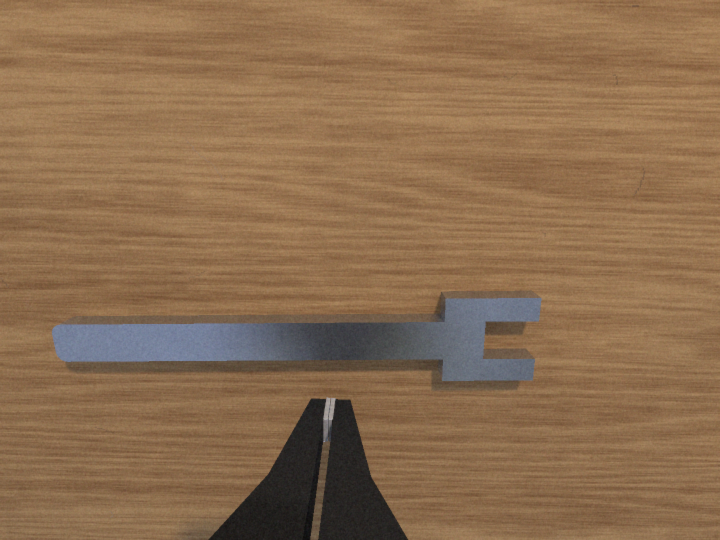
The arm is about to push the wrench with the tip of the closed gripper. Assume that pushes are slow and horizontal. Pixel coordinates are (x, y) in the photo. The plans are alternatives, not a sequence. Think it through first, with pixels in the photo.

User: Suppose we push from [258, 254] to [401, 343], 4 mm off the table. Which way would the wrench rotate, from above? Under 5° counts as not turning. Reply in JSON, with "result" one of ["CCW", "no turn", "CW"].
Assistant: Center of mass: [318, 336]
Looking along the push, its line passes 16 mm left of the center of mass.
Pushing on the left turns it clockwise.
Answer: {"result": "CW"}

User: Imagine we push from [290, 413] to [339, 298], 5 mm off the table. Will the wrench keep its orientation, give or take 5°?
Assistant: Center of mass: [318, 336]
Looking along the push, its line passes 2 mm right of the center of mass.
That leaves almost no lever to turn it.
Answer: Yes.
